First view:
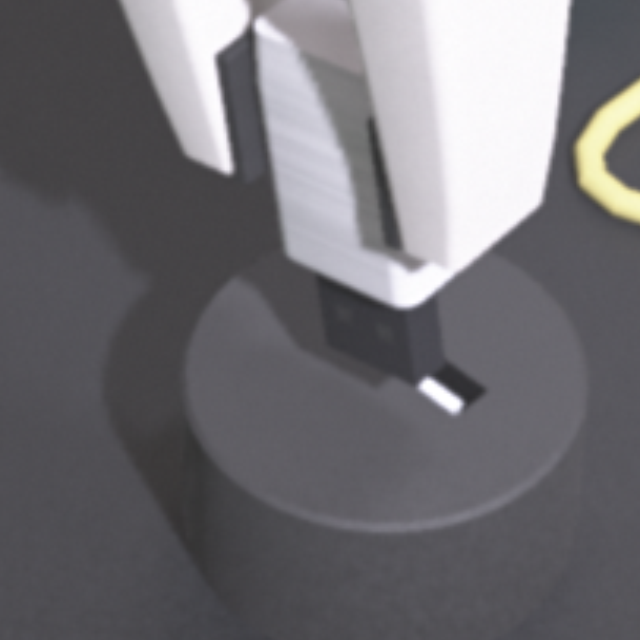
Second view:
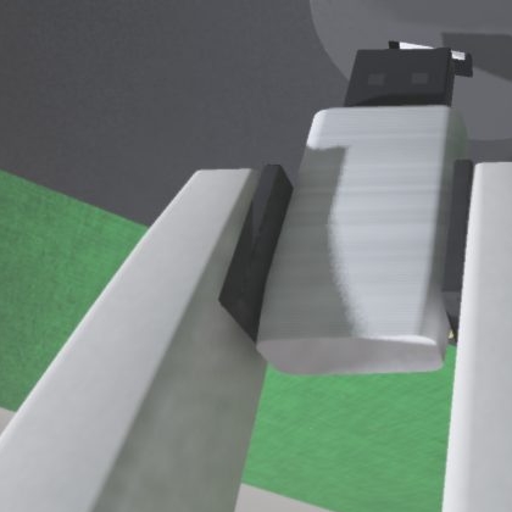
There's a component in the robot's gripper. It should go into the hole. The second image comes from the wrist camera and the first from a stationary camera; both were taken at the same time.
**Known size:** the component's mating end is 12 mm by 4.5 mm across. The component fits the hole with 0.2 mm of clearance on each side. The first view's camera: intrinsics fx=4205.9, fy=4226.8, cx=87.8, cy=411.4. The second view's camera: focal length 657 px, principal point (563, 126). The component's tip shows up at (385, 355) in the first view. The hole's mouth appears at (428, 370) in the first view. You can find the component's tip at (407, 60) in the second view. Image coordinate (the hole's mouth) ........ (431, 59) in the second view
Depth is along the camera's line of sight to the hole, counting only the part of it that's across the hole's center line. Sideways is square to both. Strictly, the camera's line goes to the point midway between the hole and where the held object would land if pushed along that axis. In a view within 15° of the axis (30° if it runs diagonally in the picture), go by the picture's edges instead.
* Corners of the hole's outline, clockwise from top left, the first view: (367, 351), (400, 326), (489, 390), (456, 416)
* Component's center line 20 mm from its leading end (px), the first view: (362, 195)
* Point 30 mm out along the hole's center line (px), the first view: (437, 159)
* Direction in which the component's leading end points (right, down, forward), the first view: [0.16, 0.76, 0.64]
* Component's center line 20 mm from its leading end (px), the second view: (384, 185)
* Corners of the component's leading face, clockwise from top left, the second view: (356, 48), (451, 46), (455, 71), (364, 73)
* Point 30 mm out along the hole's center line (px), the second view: (354, 232)
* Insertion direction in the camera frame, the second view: [0.16, -0.73, 0.66]
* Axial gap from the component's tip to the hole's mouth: 7.6 mm
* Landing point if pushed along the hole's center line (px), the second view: (424, 23)
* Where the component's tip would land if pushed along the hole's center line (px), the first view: (384, 407)
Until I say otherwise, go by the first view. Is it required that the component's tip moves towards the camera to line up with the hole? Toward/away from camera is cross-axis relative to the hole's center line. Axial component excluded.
No
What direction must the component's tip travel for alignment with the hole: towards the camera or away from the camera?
Away
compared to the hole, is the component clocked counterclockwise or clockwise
counterclockwise
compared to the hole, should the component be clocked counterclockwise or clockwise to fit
clockwise
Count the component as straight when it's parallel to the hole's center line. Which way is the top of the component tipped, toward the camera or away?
away
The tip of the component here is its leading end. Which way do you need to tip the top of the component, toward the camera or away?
toward
